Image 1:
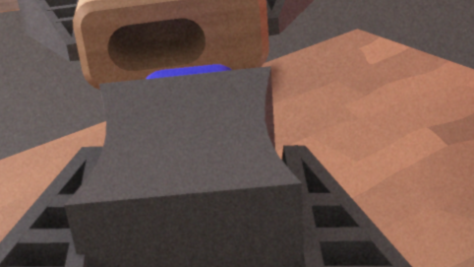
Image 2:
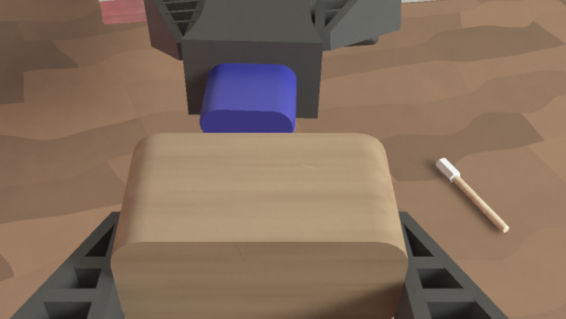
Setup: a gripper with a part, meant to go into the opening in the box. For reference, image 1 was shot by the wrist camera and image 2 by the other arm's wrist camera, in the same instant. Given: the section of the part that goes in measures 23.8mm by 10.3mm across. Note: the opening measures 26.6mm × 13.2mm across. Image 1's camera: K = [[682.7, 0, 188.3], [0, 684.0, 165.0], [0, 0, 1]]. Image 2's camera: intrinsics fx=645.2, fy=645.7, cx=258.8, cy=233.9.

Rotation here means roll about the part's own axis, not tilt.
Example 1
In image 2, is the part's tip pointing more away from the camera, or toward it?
toward
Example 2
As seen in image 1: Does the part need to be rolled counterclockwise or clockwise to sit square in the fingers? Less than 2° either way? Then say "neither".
clockwise
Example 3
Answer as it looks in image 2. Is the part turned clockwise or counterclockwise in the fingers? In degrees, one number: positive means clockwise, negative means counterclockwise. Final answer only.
5.9
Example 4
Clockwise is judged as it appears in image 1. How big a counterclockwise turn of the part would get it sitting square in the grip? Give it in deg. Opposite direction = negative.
-5.9
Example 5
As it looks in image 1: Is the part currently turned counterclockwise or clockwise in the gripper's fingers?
counterclockwise
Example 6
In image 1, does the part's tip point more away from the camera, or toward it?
away
